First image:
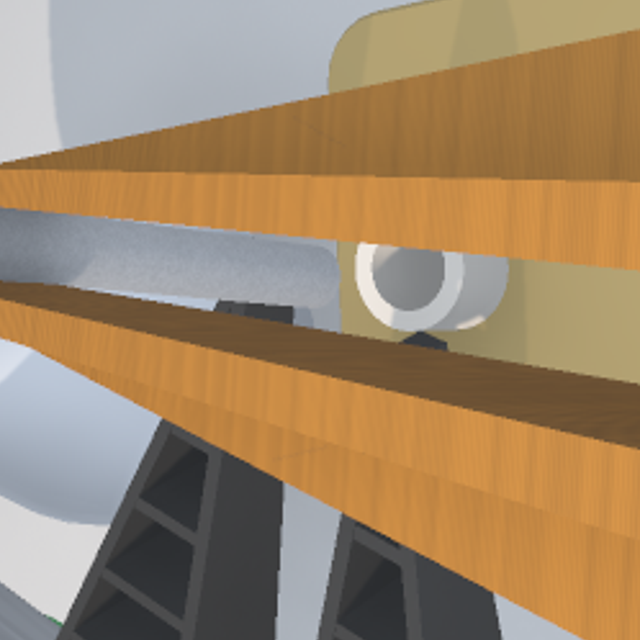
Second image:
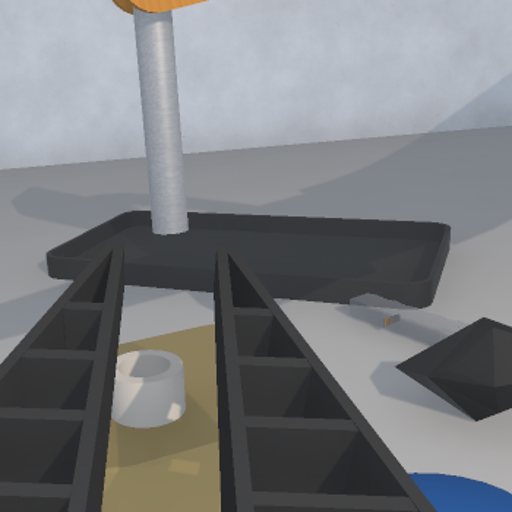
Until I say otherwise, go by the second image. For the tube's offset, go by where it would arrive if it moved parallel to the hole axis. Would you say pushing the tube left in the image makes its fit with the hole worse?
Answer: No

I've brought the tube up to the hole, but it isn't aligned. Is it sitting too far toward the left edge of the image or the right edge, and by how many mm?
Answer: The right edge, 6.2 mm

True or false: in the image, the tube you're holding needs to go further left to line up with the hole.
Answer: True

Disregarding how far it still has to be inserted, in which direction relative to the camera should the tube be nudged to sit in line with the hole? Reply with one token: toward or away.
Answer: toward

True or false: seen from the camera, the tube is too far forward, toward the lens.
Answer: False

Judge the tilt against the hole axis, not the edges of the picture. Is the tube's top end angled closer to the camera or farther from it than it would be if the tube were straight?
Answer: It's angled farther from the camera.

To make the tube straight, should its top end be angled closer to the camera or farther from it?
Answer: It should be angled closer to the camera.

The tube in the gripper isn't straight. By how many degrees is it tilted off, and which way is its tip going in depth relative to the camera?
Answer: 3.7°, tip toward the camera
